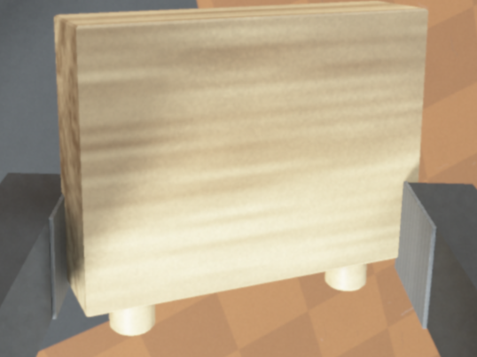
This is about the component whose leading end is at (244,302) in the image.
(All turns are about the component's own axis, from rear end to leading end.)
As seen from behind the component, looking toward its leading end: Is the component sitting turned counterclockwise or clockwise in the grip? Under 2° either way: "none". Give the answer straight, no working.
Counterclockwise
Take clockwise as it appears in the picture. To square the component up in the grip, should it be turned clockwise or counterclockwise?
Clockwise
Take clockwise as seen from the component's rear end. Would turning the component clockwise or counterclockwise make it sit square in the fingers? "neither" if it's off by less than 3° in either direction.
Clockwise
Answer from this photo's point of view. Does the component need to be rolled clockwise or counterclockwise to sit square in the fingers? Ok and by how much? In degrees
Clockwise, 23°
